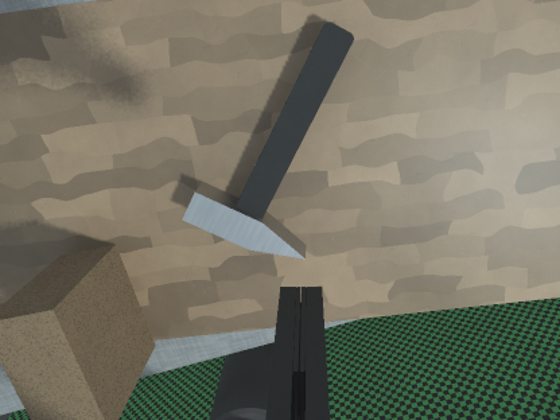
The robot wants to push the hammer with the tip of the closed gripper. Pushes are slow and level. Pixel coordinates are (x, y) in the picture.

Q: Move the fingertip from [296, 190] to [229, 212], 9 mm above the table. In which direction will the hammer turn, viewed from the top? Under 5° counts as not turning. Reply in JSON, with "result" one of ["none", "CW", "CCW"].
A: {"result": "CCW"}
